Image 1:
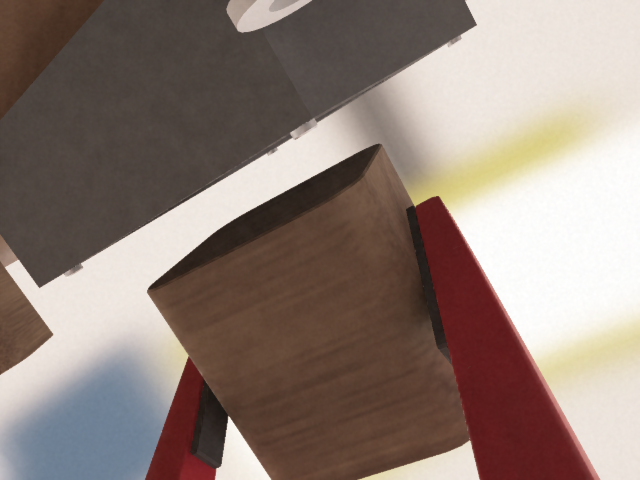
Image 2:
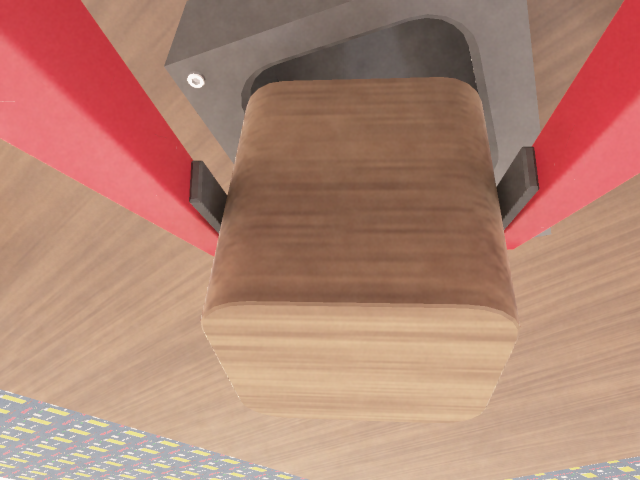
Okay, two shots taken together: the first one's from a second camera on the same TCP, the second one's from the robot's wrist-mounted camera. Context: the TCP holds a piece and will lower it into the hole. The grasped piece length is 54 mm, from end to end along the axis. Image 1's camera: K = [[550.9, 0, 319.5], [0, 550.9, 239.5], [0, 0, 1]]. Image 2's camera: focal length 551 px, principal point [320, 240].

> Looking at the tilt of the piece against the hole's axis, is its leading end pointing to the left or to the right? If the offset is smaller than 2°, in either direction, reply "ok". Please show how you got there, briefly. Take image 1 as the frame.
Leading end at [272, 209]
50 mm back along its center line: [377, 387]
If it were straight, that would be at [381, 386]
The difference has a component of 3.8 px to the left
At about 4.14 px/mm, that's 3.8 / 4.14 = 0.9 mm
Its rear end leans asin(0.9 / 50) = 1° that way, so its leading end points to the right
Answer: ok

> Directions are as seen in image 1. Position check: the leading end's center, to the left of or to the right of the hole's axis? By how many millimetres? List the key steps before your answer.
Leading end at [272, 209], hole at [257, 156]
Gap along the axis ≈ 11.8 mm
Pushed straight in, it lands at [244, 164]
Its miss has a component of 14.7 px to the left
Scale that way ≈ 4.53 px/mm
Offset = 14.7 / 4.53 = 3.2 mm
Answer: 3.2 mm left

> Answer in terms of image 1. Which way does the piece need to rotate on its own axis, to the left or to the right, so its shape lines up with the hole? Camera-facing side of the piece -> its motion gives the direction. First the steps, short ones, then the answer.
Across its leading end, its midline runs from [184, 256] to [373, 156]
Matched to the hole, that would run from [201, 243] to [364, 166]
So it's rolled about 17° to the right
Answer: Left

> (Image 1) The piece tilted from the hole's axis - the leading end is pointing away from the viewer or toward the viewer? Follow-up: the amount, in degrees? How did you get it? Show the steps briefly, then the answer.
If it were straight, the piece would be seen about 95° from end-on
It's seen about 96° from end-on
Its rear end leans 96 - 95 = 1° away from the viewer, so its leading end points toward the viewer
Answer: 1° toward
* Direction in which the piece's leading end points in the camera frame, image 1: [-0.49, -0.85, -0.19]
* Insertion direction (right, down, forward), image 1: [-0.51, -0.84, -0.17]
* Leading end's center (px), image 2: [363, 165]
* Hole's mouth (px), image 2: [375, 135]
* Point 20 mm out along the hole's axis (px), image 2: [376, 192]
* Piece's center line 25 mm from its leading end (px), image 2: [361, 248]
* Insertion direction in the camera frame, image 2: [0.04, -0.80, 0.60]
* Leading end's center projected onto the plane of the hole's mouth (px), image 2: [362, 133]
